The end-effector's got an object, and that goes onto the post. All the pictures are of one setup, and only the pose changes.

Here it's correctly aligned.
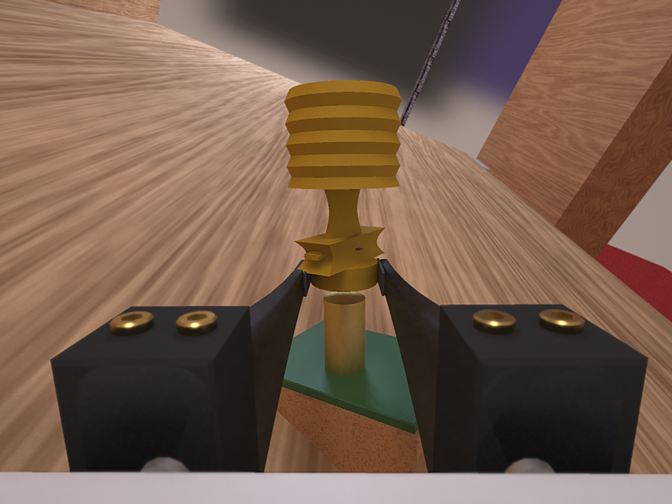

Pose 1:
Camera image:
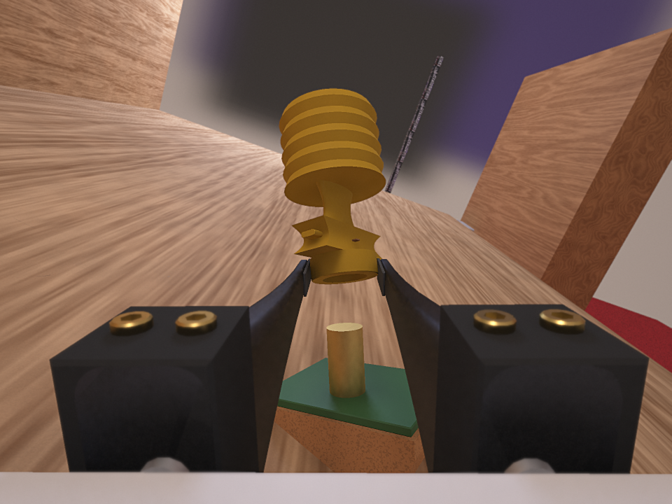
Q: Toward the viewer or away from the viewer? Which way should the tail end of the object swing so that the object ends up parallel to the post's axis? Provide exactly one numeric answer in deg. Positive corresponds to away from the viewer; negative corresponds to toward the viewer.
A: -15.7

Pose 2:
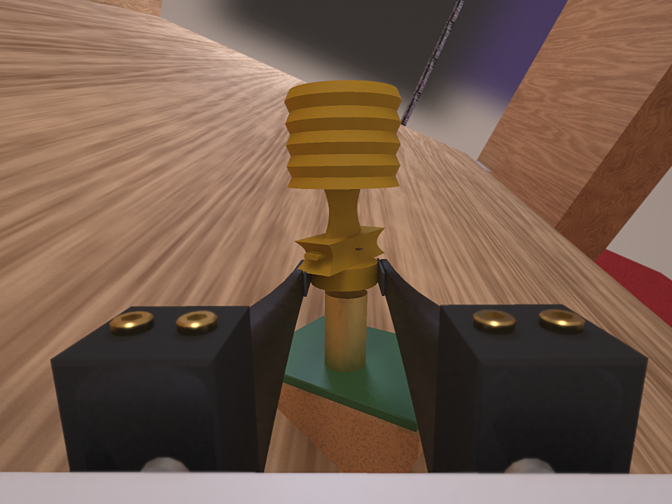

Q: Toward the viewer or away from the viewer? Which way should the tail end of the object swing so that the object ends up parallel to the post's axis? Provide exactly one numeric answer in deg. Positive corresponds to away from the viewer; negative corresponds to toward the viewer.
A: -0.1

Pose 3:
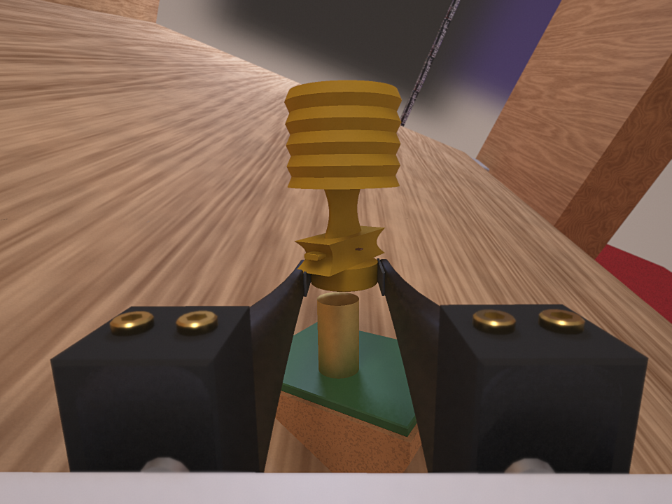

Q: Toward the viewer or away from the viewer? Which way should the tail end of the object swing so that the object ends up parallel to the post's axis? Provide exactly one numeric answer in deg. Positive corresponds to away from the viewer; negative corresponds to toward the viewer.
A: 0.0

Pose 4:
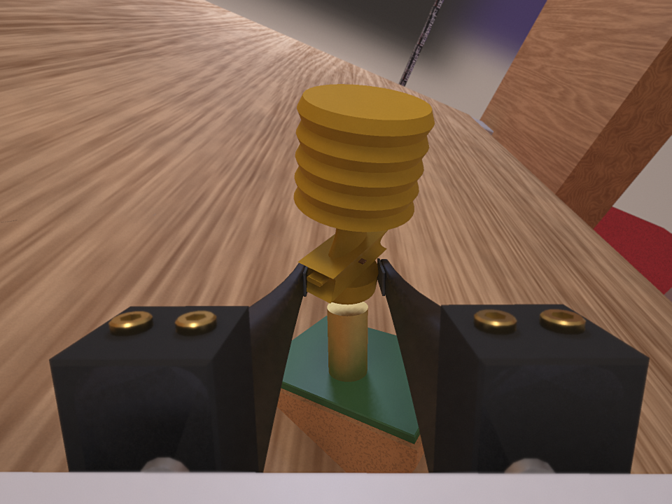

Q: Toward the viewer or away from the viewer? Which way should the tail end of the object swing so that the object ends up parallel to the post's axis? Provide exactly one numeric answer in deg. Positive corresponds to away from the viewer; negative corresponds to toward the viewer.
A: 17.0

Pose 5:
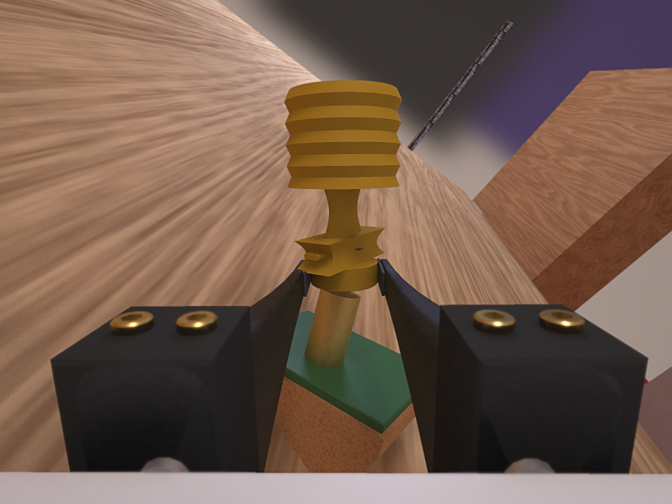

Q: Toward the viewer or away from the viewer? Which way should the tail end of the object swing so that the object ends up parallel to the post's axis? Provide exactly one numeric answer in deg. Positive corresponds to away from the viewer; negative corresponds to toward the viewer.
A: 2.3

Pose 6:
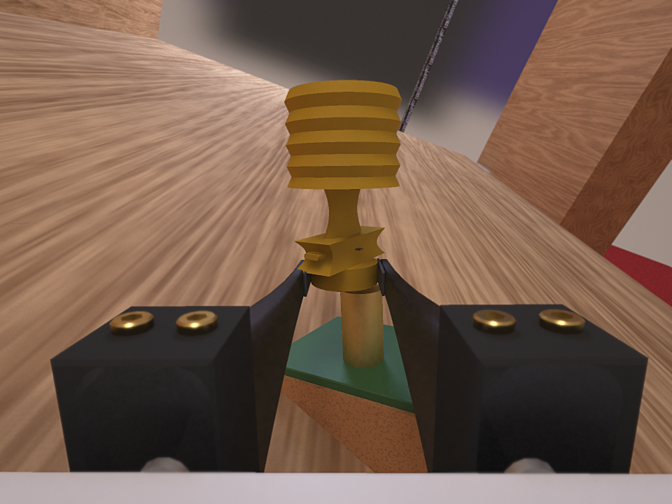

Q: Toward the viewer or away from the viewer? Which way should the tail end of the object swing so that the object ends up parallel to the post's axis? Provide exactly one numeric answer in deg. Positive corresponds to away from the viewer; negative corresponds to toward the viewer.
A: 1.3

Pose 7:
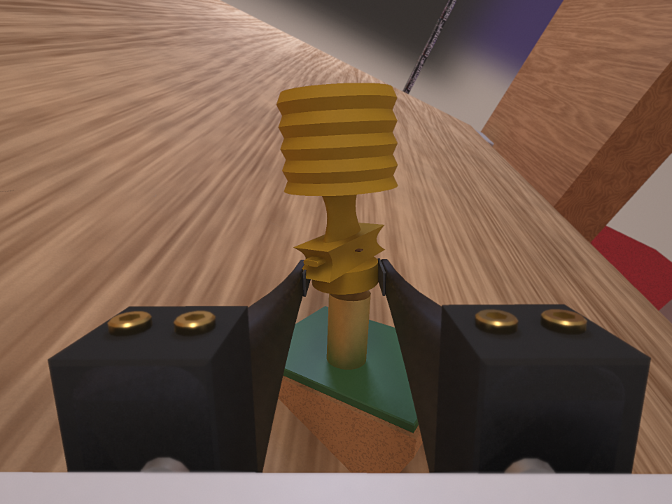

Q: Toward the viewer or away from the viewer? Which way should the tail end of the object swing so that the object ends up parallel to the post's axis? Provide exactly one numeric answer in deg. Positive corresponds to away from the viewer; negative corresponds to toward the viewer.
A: -0.6
